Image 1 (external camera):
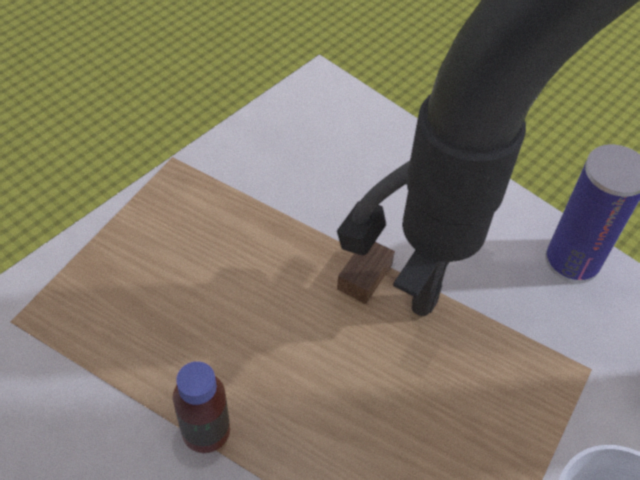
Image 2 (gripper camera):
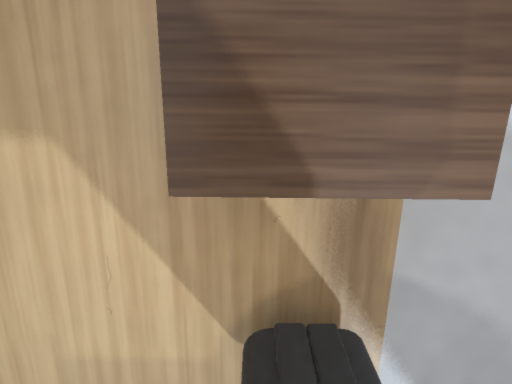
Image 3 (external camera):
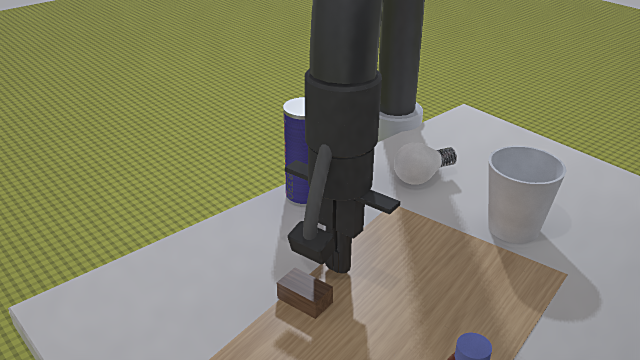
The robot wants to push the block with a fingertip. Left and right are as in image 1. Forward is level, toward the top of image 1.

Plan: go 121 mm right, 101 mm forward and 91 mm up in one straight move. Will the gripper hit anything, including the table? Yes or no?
No
